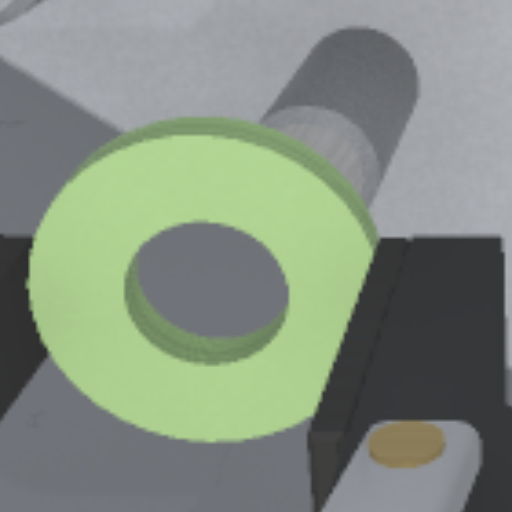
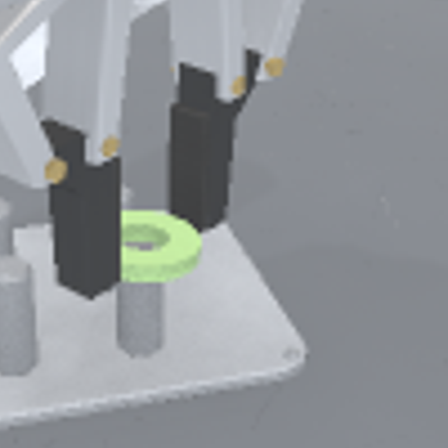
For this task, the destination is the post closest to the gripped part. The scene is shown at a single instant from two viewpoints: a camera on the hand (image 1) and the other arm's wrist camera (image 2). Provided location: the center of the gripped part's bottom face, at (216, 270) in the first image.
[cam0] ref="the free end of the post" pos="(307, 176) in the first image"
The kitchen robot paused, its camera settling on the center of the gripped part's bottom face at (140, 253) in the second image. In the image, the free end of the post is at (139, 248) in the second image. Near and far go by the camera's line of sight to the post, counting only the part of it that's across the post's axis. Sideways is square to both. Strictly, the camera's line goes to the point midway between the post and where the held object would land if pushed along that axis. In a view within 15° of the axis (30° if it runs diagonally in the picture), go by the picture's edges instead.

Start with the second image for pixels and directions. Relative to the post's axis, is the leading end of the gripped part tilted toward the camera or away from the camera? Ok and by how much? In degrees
1° toward
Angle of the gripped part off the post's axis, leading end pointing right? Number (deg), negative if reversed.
-5
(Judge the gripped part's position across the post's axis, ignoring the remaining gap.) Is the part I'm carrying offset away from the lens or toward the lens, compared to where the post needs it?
It's offset toward the lens.
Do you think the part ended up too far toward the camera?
Yes
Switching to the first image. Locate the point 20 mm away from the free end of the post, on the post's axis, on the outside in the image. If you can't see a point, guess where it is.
(252, 271)
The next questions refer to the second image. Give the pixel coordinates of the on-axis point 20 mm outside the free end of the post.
(137, 173)
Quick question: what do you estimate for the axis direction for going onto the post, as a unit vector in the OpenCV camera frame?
[-0.02, 0.88, 0.47]
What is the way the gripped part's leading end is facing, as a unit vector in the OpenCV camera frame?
[-0.10, 0.89, 0.45]
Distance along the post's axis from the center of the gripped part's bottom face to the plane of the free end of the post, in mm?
4 mm
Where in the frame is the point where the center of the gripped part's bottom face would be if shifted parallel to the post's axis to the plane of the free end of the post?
(140, 269)
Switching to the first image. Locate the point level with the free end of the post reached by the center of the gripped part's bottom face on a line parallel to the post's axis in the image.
(228, 250)
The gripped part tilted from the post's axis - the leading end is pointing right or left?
Left
